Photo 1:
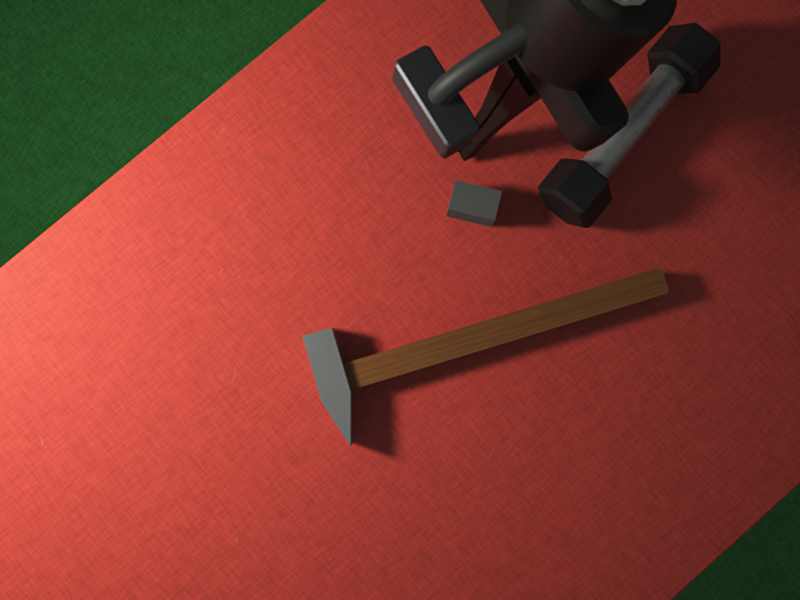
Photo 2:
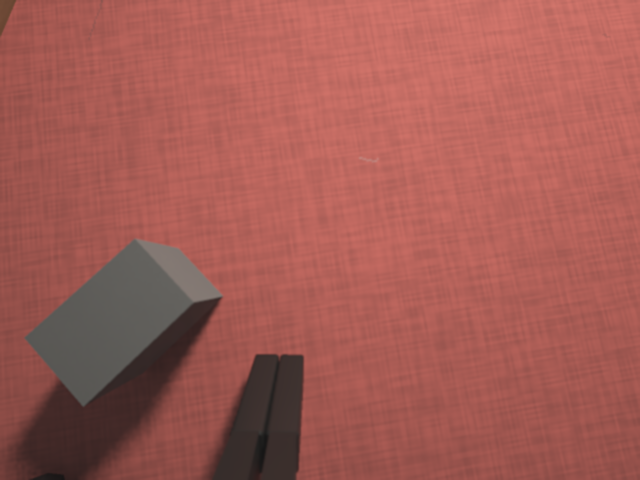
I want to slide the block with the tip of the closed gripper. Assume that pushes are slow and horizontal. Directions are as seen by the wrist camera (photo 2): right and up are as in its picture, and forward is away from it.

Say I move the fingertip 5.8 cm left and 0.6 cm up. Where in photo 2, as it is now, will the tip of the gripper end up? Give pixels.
(95, 350)

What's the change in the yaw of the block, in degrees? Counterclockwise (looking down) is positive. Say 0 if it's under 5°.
-40
